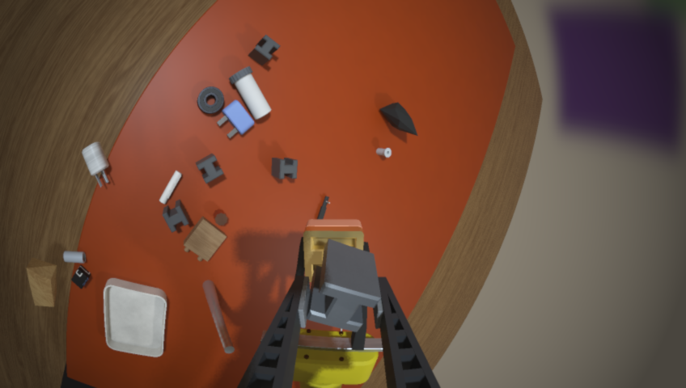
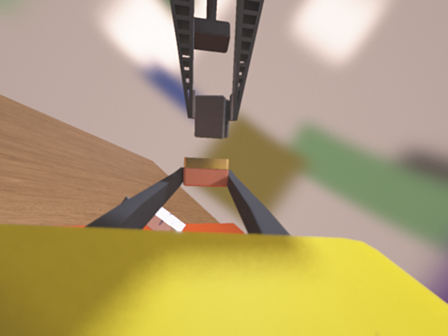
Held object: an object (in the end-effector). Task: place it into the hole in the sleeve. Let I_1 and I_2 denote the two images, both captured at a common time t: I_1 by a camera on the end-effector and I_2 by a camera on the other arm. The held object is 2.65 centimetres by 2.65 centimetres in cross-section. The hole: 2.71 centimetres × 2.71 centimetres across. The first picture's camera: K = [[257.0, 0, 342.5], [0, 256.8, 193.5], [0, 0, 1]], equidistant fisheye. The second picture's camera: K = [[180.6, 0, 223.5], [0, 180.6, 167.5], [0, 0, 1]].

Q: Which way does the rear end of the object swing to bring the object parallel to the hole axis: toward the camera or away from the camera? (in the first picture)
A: toward
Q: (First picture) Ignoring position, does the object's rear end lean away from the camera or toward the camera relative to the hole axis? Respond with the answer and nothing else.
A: away
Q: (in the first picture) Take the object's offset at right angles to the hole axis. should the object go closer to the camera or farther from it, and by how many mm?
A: farther from the camera, 7 mm
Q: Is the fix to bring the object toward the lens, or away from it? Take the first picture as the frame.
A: Away from the lens, 7 mm.
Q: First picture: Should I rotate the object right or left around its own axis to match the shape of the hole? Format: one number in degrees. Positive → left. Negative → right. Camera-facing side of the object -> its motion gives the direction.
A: 21
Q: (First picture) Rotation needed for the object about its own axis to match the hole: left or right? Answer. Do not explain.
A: left
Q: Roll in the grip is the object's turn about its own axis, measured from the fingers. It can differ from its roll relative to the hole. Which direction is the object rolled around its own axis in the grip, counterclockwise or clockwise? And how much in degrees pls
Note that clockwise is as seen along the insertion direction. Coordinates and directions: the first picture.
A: clockwise, 21°
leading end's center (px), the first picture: (342, 263)
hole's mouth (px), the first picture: (333, 258)
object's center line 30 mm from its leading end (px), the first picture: (342, 300)
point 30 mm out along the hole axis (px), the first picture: (332, 282)
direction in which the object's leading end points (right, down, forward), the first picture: [0.00, -0.37, 0.93]
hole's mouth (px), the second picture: (206, 158)
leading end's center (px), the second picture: (212, 137)
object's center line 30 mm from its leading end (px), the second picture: (213, 105)
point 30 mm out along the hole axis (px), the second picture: (207, 126)
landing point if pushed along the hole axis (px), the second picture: (211, 158)
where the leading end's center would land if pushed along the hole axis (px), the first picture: (341, 248)
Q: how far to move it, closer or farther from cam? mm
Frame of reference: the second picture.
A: closer, 7 mm
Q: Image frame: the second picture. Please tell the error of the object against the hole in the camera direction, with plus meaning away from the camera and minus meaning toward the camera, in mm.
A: +7 mm
